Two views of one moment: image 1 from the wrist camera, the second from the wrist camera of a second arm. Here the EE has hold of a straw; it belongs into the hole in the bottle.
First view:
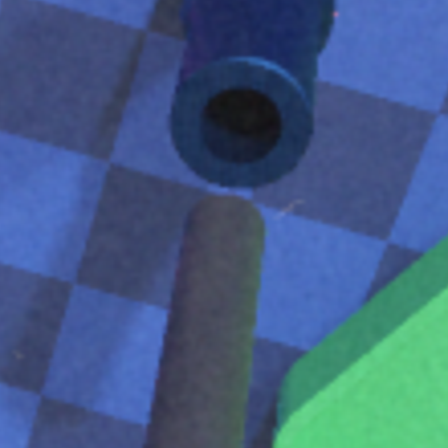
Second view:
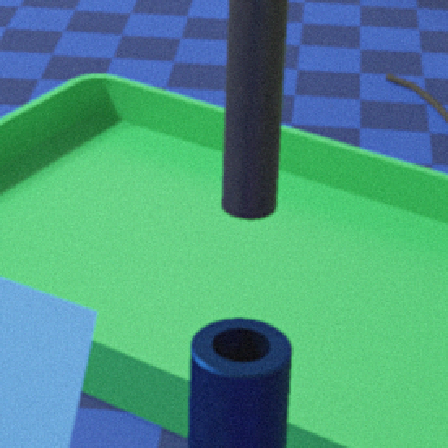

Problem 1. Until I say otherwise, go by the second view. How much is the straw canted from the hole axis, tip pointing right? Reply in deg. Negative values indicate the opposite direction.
0

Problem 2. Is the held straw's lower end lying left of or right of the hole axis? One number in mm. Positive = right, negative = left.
0.2

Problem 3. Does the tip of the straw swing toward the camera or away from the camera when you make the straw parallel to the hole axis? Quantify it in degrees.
0 degrees

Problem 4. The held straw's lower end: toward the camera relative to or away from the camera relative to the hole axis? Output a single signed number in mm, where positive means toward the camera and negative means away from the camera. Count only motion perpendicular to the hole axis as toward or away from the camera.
0.0
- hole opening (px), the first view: (240, 126)
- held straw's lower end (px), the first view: (224, 229)
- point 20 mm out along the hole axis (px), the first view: (228, 206)
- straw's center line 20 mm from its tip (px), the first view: (210, 329)
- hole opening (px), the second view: (241, 344)
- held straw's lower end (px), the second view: (248, 206)
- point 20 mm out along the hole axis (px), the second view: (246, 234)
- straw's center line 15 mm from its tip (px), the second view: (253, 114)
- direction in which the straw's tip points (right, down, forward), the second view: [-0.02, 0.89, 0.45]
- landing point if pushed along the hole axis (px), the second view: (242, 345)
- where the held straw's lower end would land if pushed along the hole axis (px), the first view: (239, 127)
